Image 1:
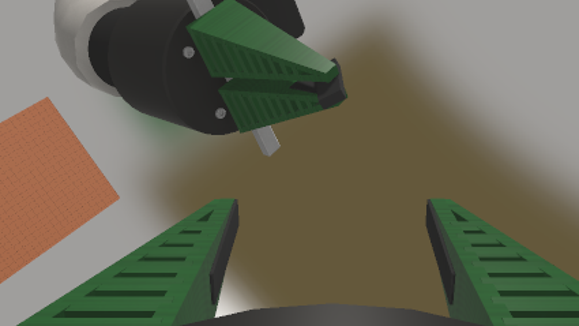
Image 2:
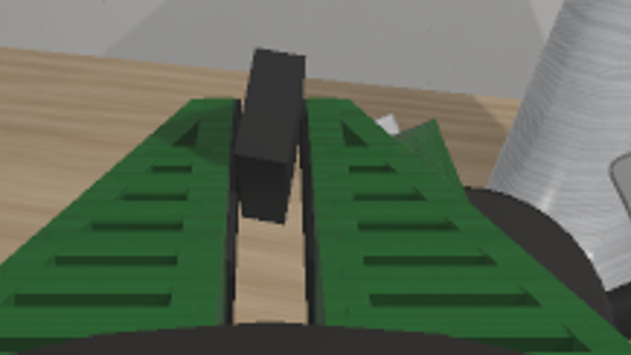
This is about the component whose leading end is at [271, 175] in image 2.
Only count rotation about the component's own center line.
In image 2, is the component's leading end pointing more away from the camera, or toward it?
away
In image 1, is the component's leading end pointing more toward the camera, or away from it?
toward
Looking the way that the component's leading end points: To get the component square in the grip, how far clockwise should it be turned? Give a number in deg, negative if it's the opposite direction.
-10
